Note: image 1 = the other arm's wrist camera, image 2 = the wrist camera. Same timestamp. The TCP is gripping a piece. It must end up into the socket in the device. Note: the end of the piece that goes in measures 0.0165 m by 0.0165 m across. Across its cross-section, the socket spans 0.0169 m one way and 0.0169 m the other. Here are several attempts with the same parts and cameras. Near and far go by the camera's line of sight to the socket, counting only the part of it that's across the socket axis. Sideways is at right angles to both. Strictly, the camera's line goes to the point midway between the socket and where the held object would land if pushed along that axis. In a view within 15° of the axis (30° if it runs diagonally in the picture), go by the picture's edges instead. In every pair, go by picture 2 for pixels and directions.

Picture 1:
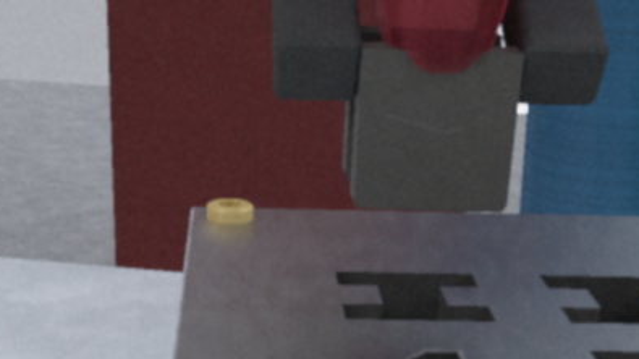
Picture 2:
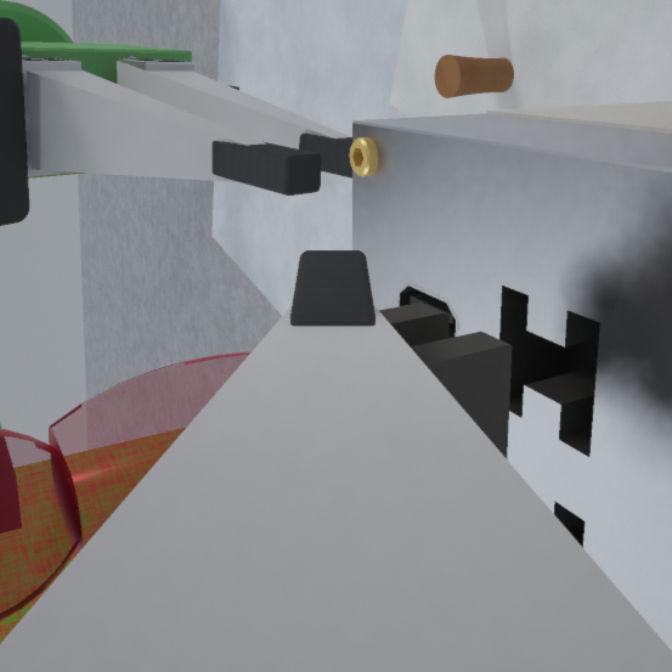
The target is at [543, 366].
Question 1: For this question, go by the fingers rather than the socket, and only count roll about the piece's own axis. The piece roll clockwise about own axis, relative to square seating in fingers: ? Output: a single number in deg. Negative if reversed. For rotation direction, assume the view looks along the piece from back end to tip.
0
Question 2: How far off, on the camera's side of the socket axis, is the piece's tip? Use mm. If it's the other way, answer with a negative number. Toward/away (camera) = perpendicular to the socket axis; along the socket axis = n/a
0.0
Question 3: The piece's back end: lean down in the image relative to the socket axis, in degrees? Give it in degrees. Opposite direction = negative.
0

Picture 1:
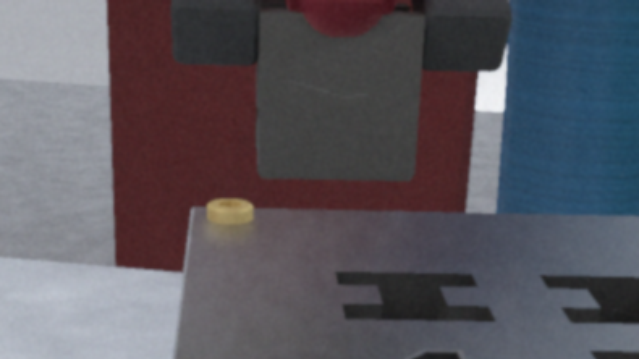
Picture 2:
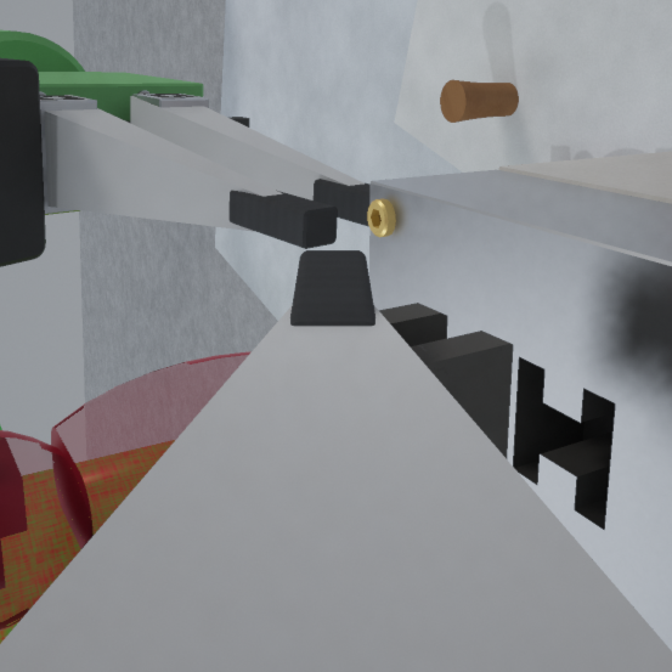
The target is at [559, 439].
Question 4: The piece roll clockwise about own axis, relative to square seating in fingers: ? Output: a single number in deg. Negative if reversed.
0
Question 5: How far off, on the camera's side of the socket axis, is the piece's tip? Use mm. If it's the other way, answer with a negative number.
+4.7
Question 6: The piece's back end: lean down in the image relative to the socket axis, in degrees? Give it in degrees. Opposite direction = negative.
+1

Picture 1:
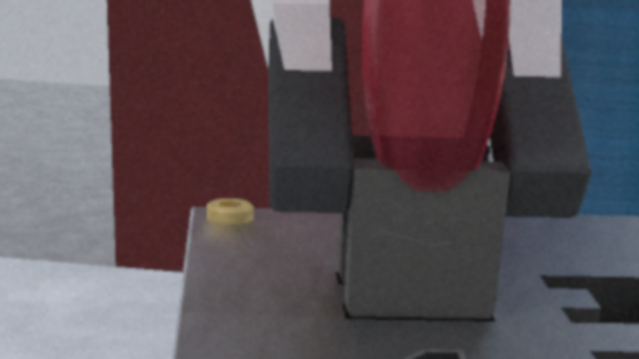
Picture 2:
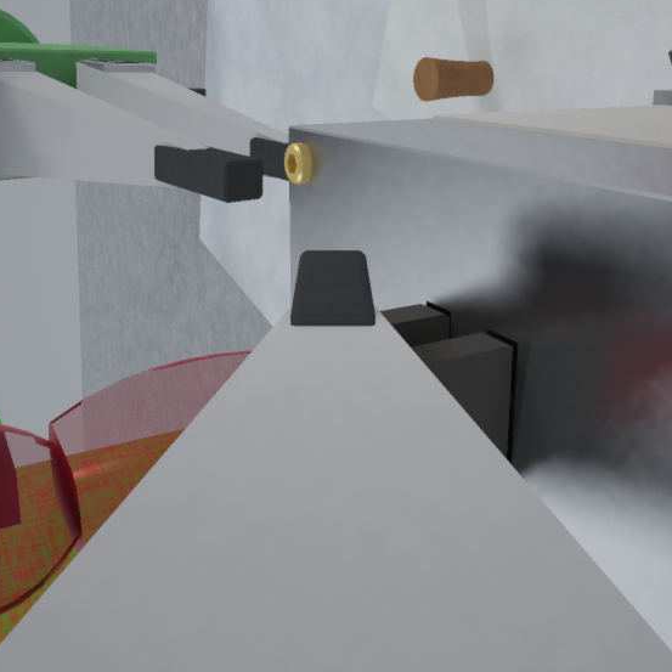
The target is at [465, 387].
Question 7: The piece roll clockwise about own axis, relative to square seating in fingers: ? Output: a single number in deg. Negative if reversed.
0
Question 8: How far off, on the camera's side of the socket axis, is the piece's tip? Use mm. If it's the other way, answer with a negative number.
0.0
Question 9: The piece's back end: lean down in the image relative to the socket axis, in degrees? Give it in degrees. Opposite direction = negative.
0
